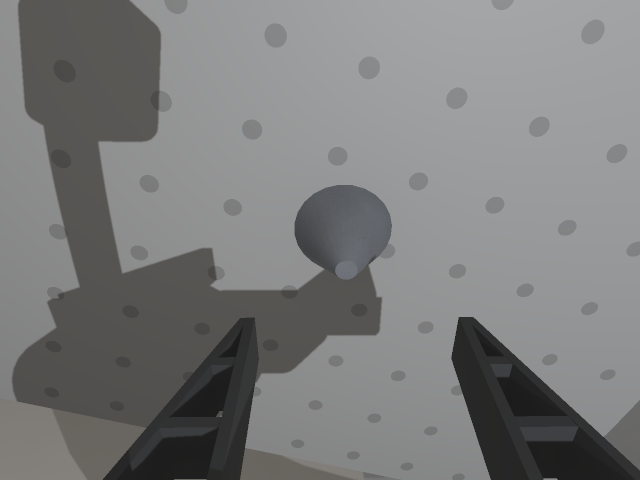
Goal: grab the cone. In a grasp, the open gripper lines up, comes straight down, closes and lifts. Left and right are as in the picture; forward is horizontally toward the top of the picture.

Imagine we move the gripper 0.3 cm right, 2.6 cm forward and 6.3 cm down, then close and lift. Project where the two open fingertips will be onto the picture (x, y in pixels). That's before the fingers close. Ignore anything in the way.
(279, 180) and (431, 180)

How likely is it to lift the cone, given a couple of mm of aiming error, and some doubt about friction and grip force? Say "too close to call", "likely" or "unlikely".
unlikely
